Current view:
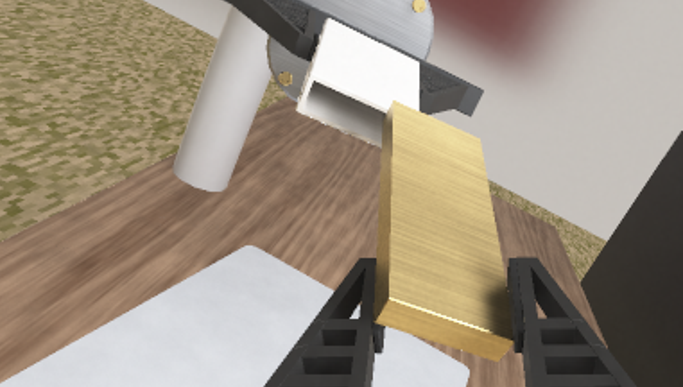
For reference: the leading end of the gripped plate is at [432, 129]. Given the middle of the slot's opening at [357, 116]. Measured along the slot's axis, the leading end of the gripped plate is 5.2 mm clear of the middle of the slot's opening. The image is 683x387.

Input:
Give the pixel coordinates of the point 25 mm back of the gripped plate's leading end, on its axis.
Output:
[436, 188]
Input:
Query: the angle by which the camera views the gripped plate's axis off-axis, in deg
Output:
28
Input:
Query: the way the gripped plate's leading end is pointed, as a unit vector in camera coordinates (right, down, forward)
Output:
[-0.03, -0.68, 0.74]
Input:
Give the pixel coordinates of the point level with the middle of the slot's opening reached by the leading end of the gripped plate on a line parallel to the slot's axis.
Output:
[432, 118]
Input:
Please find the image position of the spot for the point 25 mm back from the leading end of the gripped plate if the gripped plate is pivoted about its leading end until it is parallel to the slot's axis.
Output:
[432, 190]
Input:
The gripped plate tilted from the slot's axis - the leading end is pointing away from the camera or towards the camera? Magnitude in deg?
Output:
1° away
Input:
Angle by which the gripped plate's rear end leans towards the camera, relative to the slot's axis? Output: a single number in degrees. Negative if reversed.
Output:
+1
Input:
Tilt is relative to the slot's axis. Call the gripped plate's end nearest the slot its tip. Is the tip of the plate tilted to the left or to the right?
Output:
The tip is tilted to the left.
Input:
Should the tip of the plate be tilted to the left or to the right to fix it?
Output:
The tip should be tilted to the right.
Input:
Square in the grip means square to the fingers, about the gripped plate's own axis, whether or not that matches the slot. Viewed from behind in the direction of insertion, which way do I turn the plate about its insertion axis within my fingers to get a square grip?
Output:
Anticlockwise
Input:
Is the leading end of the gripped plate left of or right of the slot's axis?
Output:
right
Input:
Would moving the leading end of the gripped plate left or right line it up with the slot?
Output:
left
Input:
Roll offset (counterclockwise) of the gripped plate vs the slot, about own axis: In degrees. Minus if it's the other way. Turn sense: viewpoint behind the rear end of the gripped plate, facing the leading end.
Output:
0
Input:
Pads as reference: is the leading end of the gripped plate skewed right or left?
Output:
left
